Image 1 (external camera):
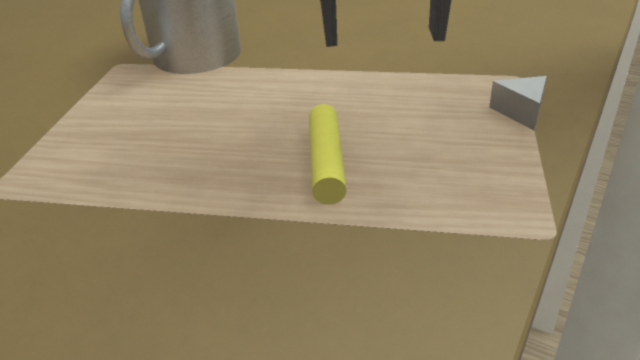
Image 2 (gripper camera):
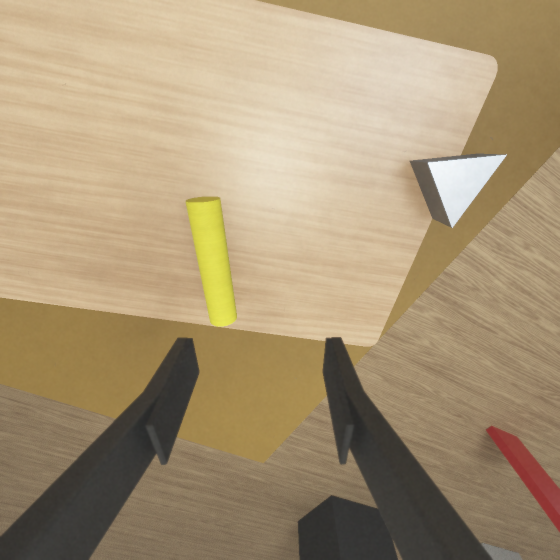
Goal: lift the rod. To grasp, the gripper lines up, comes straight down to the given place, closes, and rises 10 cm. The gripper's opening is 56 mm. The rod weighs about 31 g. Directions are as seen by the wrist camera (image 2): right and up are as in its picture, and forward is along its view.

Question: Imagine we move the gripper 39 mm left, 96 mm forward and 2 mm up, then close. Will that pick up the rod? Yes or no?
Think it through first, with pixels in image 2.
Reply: Open fingertips: [186, 318] and [255, 318]
Their height above the table: 8 mm
Way in: clear.
The fingers overlap it by 13 mm from their tips.
Width at the pads: 20 mm
Once gripped, the pads press on it head-on.
Weight: about 31 g
Center of mass: [214, 265], 44 mm horizontally from the middle of where it's gripped
The pads can hold that.
Answer: Yes

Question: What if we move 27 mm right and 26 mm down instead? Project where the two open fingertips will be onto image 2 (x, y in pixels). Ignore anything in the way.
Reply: [257, 413] and [384, 413]

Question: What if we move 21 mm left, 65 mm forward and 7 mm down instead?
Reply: [197, 338] and [278, 338]

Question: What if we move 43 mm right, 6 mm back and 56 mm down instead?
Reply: [296, 494] and [430, 494]

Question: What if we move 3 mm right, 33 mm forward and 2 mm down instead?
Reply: [221, 341] and [319, 340]
